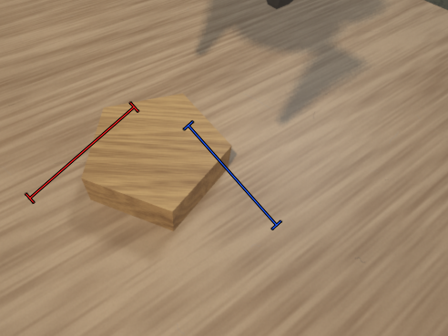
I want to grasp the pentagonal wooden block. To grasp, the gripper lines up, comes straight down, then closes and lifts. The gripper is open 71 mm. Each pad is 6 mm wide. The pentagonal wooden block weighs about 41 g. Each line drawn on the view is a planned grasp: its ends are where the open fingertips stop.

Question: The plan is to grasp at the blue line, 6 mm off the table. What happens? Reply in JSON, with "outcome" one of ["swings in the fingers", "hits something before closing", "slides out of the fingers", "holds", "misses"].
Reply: {"outcome": "hits something before closing"}
